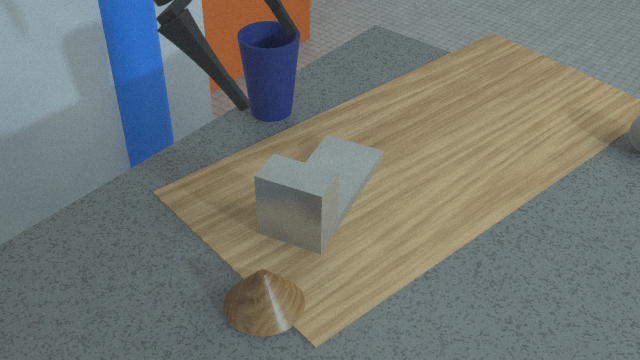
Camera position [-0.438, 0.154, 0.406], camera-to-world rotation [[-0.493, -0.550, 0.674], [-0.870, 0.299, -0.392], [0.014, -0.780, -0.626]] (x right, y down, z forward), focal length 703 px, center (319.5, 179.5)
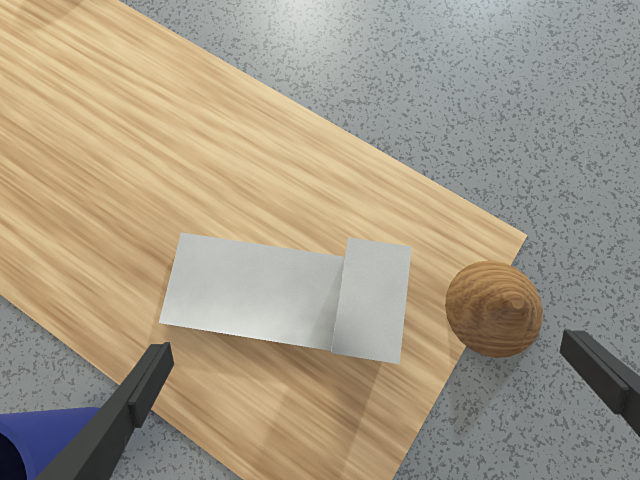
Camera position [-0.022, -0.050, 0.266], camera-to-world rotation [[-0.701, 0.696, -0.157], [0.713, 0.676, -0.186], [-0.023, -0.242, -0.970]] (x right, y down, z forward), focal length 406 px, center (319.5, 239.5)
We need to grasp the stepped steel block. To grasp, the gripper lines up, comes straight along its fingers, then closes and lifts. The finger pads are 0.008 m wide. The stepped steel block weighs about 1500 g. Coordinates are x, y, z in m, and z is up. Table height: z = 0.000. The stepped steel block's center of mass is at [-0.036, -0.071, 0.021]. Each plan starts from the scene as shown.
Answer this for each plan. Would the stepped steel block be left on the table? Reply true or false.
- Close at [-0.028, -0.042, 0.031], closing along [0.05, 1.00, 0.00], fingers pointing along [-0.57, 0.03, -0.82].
true
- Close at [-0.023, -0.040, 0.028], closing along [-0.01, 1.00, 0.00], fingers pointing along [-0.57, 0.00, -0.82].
true
